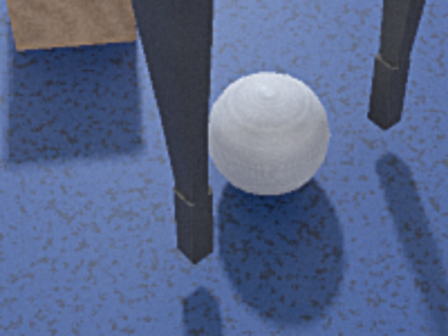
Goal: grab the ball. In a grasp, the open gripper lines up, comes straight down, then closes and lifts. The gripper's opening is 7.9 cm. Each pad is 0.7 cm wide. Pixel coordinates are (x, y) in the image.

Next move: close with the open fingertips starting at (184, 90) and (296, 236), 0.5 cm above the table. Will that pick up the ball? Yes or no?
Yes
